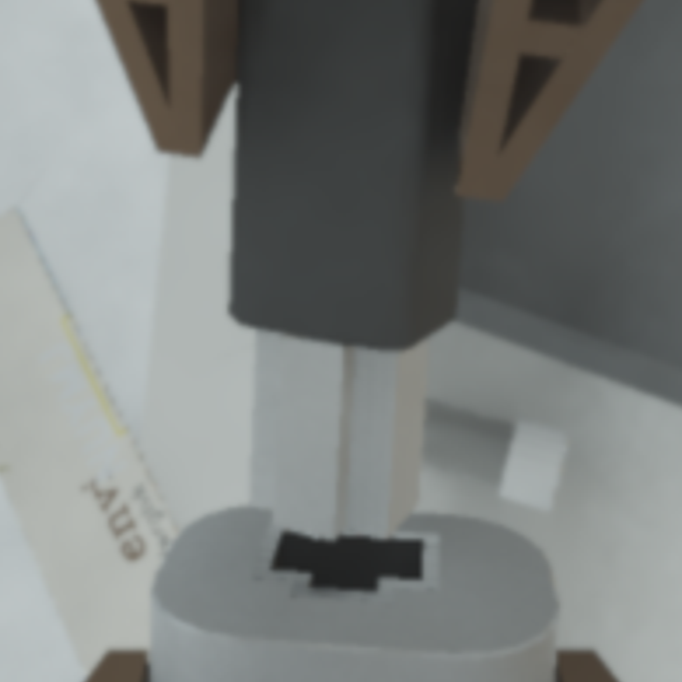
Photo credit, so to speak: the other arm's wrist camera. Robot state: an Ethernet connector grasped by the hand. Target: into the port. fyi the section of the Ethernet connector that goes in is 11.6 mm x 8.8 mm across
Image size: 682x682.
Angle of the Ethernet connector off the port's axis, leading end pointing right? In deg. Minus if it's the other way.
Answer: -1
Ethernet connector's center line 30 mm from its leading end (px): (354, 125)
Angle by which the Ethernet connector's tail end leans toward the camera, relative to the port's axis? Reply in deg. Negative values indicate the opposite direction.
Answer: -1
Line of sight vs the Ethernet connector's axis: 66°
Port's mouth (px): (349, 555)
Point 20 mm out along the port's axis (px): (356, 313)
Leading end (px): (334, 508)
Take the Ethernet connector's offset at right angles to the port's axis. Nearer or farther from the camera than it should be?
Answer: nearer
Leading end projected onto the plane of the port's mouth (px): (332, 560)
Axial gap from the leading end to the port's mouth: 4.4 mm
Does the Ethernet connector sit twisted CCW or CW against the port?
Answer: It sits twisted 19° CW.
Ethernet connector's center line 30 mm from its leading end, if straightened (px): (344, 125)
